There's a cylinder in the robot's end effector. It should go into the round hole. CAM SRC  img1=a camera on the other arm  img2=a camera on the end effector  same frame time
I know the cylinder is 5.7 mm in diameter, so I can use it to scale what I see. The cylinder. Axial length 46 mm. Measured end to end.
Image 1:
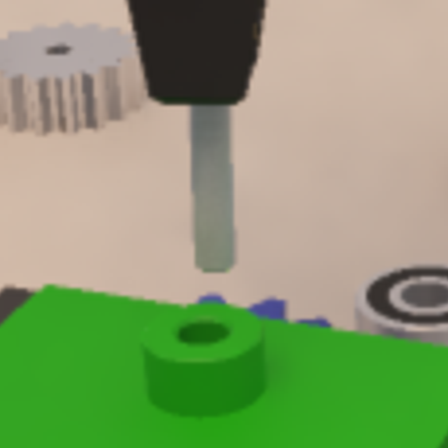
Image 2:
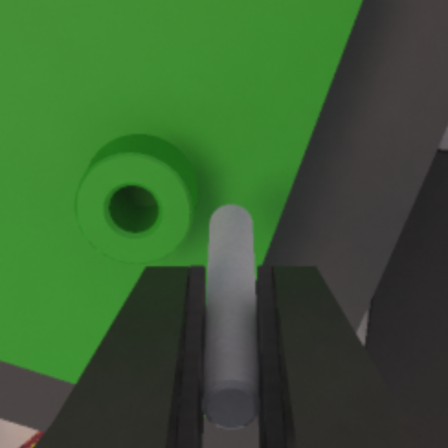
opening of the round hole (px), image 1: (202, 329)
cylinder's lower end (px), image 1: (215, 266)
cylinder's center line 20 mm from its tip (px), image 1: (210, 131)
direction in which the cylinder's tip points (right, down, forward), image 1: [0.00, 0.93, 0.36]
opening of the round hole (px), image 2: (133, 211)
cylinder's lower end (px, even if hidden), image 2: (231, 222)
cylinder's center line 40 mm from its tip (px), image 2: (231, 377)
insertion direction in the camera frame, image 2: [0.06, -0.46, 0.89]
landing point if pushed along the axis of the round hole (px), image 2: (232, 216)
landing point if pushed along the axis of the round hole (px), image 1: (216, 282)
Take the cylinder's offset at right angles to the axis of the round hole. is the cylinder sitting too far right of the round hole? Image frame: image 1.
yes
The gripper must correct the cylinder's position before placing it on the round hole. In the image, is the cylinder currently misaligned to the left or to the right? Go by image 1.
To the right
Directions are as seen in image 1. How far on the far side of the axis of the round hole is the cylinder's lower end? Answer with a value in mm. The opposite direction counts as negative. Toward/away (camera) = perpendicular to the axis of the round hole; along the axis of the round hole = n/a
13.3
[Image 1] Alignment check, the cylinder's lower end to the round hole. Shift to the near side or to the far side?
near side
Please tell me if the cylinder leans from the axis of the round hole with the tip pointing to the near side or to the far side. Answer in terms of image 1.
near side
